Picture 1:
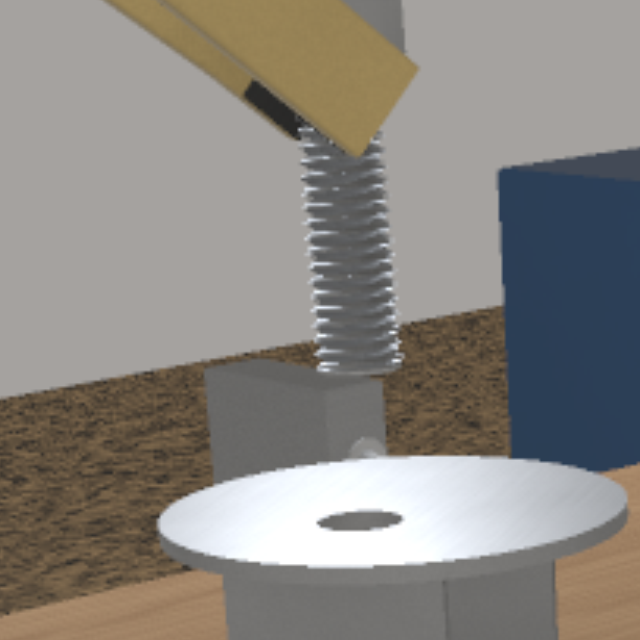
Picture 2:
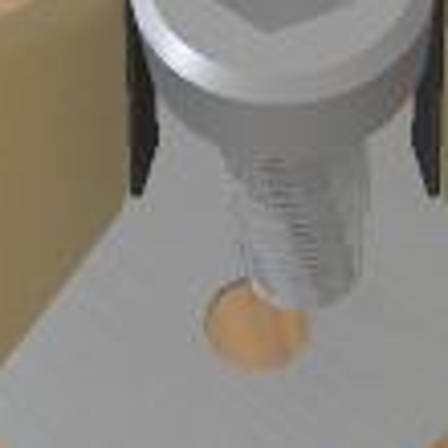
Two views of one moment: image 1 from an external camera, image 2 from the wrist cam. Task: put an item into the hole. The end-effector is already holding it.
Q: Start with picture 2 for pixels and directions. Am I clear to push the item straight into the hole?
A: No. Tilt the item's rear end 2 degrees right, pivoting on its tip. Move the item 8.2 mm left. Then guide it straight in.
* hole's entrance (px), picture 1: (360, 520)
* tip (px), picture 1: (360, 370)
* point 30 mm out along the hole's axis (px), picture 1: (351, 392)
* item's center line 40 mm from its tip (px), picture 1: (345, 187)
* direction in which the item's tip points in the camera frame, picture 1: [0.06, 0.93, 0.36]
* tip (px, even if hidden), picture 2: (303, 258)
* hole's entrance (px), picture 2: (257, 322)
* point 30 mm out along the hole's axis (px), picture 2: (253, 269)
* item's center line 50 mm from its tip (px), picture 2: (292, 111)
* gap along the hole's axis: 36.3 mm
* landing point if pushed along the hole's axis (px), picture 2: (300, 324)
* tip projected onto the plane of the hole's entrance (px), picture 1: (371, 528)
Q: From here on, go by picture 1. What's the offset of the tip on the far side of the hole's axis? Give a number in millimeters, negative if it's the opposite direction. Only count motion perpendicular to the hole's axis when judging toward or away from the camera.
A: -7.8
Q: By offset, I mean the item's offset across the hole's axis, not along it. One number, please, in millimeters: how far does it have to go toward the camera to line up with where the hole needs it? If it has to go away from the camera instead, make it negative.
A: -7.8 mm
